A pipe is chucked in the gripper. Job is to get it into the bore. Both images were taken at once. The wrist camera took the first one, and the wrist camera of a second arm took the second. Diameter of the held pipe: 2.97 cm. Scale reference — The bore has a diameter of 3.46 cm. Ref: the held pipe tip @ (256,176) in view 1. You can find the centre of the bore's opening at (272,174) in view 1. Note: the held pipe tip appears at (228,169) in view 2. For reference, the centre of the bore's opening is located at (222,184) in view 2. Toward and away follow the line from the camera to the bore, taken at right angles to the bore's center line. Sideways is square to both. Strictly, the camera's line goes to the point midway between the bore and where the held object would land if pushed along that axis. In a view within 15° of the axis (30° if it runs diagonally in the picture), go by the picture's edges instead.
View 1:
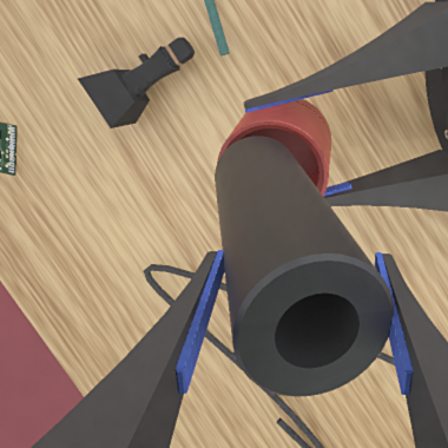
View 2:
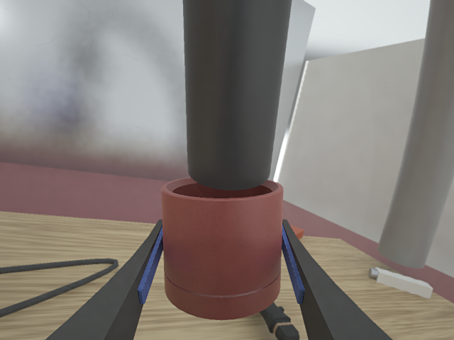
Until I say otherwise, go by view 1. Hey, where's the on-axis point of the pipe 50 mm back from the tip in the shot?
(281,237)

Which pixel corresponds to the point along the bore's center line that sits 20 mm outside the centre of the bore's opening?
(263,199)

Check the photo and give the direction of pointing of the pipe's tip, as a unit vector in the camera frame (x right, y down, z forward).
[-0.25, -0.29, 0.92]

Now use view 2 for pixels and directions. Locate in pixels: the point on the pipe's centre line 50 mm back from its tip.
(236,9)

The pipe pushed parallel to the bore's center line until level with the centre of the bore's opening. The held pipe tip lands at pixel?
(228,182)

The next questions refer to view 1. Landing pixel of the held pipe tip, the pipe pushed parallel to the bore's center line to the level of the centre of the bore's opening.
(259,170)

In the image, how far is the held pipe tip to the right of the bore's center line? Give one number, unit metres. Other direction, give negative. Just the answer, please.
-0.0049

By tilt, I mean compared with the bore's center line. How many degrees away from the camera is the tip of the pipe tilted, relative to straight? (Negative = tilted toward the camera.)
12.6°

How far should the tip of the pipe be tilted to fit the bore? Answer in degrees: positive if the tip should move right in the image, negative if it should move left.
+14.1°

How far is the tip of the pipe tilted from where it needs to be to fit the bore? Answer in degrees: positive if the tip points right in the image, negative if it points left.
-14.1°

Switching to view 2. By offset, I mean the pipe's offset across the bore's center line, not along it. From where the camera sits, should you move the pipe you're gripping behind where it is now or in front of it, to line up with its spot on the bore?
In front

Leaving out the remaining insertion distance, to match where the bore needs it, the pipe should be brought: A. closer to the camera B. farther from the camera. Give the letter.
A

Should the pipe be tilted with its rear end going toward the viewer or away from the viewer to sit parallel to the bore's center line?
Away

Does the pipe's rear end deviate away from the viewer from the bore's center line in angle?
No
